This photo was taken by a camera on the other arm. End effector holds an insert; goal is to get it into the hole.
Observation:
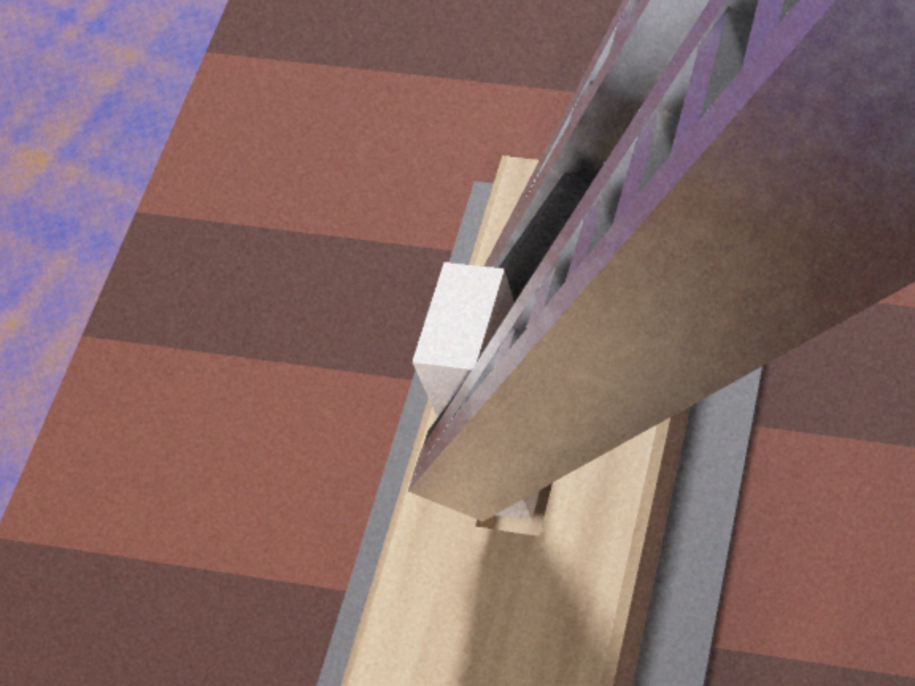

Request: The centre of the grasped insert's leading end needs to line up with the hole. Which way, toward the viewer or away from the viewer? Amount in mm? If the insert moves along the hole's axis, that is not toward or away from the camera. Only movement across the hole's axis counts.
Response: 1.0 mm away
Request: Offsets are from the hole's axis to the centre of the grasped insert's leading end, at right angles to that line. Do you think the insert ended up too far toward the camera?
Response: Yes
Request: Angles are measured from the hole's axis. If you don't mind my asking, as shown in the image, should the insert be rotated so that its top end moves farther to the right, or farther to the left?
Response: Its top end should move 3° farther to the right.
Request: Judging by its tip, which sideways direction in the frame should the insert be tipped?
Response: Left
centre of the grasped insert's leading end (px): (518, 471)
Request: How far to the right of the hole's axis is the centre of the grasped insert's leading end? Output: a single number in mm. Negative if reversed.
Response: 0.1
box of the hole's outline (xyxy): [474, 430, 563, 536]
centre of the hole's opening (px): (519, 482)
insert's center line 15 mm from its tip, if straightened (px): (498, 393)
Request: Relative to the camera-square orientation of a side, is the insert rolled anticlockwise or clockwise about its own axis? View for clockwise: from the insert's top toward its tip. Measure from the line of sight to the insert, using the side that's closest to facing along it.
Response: clockwise
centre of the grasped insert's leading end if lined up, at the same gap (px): (515, 464)
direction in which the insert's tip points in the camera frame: [0.10, 0.43, 0.90]
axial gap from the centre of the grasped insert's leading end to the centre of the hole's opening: 3.9 mm
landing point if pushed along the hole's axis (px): (522, 489)
